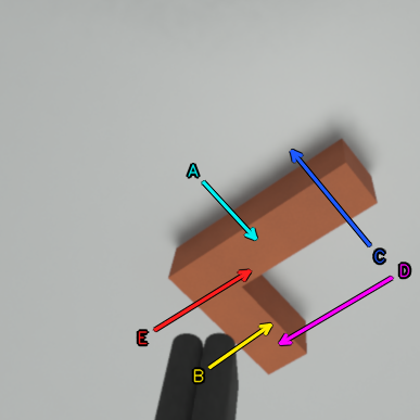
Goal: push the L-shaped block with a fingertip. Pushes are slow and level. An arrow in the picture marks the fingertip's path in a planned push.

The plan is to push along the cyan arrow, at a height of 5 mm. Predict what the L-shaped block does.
It slides along with almost no turn.
